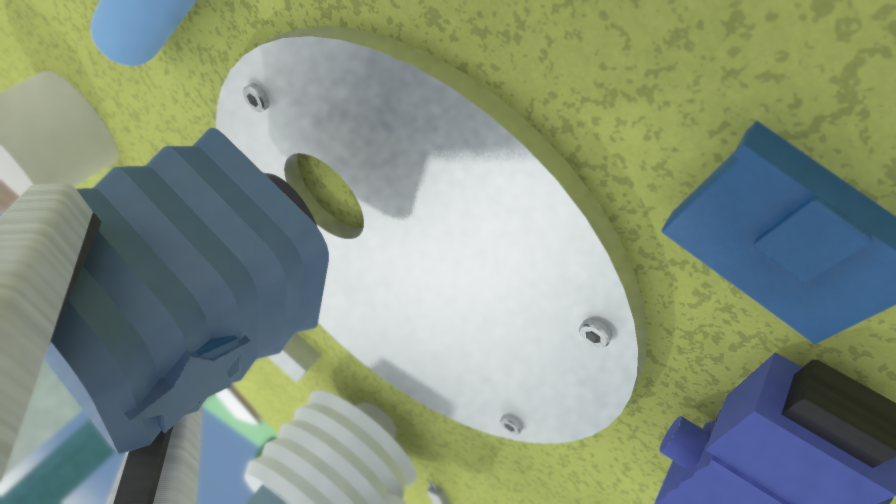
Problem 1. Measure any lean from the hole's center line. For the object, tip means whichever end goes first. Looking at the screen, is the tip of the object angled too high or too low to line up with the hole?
Too low
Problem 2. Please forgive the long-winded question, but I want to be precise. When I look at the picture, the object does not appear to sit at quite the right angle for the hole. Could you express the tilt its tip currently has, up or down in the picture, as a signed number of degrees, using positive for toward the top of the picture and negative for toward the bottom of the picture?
-10°
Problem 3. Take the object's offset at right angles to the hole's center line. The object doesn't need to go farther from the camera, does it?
Yes, it does.
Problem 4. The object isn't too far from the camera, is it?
No, it isn't.
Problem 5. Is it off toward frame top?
Yes
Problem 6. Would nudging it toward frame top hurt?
Yes
